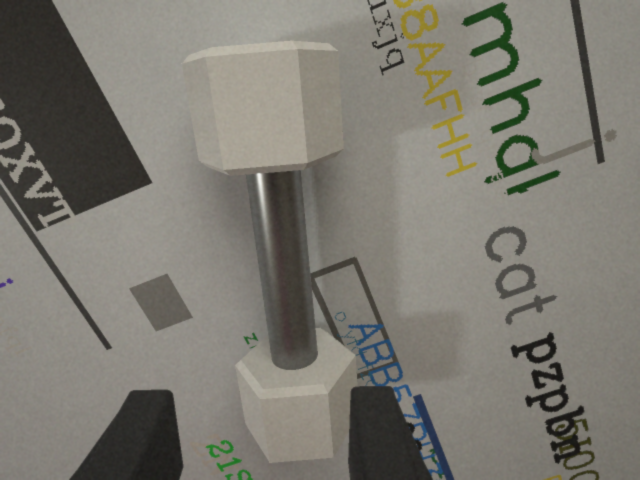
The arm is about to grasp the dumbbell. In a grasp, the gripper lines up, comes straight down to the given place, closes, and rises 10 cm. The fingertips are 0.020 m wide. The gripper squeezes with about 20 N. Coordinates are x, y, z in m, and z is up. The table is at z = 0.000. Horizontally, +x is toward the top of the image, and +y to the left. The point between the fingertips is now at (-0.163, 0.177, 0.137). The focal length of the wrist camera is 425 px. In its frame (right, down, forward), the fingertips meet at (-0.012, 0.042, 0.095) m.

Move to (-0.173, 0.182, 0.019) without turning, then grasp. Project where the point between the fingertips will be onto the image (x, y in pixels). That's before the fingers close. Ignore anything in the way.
(276, 263)

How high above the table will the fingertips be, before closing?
0.019 m

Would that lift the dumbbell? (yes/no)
yes

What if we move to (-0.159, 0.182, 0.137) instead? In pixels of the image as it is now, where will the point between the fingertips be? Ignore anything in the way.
(241, 415)

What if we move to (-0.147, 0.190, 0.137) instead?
(199, 372)

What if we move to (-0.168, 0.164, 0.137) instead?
(321, 445)
